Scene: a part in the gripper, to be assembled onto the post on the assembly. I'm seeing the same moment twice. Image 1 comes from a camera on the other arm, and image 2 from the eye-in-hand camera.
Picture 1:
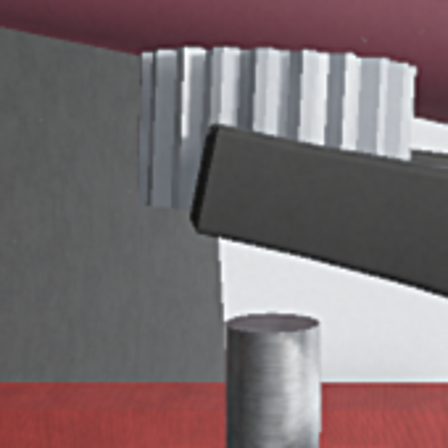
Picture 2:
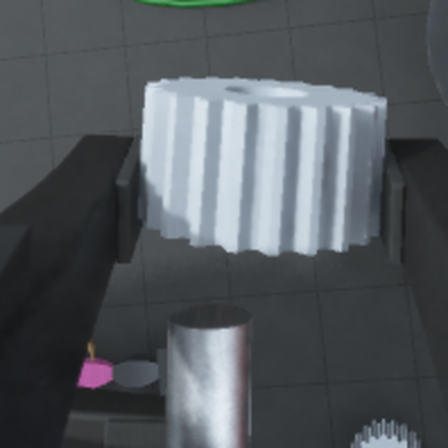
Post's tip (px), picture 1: x=272, y=322
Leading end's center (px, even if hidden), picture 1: x=270, y=208
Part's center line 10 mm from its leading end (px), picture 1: x=275, y=114
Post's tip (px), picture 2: x=210, y=316
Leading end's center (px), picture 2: x=258, y=219
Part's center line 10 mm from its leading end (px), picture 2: x=263, y=135
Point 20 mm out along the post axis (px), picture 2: x=212, y=144
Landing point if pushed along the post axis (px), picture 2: x=257, y=316
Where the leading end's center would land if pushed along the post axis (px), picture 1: x=270, y=311
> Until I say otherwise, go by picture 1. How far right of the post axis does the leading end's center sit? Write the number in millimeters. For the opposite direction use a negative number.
-0.2
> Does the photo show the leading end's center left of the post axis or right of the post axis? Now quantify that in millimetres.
0.2 mm left
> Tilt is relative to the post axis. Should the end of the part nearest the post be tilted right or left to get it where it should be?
right
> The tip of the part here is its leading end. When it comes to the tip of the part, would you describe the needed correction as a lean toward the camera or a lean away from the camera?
Away
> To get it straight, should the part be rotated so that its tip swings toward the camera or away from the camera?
Away from the camera
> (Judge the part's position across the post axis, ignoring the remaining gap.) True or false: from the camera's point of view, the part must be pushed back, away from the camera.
False
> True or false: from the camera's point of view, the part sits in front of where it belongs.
False
